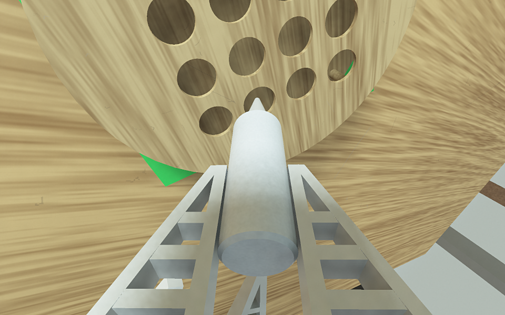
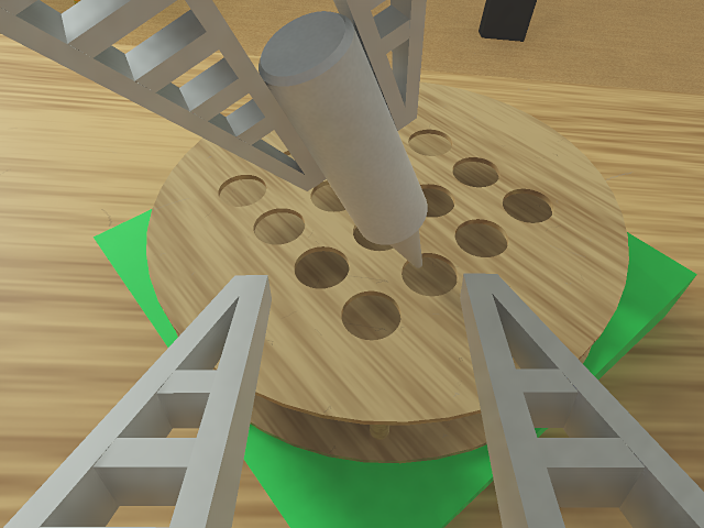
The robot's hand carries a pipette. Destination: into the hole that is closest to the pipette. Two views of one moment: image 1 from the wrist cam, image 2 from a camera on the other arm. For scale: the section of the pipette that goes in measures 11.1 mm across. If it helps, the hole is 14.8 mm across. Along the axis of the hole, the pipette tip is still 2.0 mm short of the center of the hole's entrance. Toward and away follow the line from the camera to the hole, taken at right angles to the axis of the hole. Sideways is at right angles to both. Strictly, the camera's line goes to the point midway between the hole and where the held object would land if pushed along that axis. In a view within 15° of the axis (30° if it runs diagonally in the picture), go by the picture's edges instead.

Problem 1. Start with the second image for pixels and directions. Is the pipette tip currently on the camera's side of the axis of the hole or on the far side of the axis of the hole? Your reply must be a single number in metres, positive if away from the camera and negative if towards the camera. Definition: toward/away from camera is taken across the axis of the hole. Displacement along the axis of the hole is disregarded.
+0.001
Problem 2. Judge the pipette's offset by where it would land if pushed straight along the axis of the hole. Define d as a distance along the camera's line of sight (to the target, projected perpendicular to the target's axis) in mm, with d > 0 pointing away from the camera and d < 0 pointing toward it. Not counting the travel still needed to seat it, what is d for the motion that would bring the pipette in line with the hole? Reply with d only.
-1
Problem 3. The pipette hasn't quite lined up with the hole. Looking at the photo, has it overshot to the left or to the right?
It has overshot to the left.
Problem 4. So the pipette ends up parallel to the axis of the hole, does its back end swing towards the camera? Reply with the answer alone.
no
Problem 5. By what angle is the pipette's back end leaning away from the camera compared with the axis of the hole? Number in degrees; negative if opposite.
-12
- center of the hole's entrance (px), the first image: (259, 103)
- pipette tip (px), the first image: (257, 100)
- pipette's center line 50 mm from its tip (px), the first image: (257, 187)
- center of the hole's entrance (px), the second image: (429, 273)
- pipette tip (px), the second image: (418, 264)
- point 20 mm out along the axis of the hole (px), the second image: (437, 219)
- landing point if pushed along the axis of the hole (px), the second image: (417, 269)
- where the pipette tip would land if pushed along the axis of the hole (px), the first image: (255, 98)
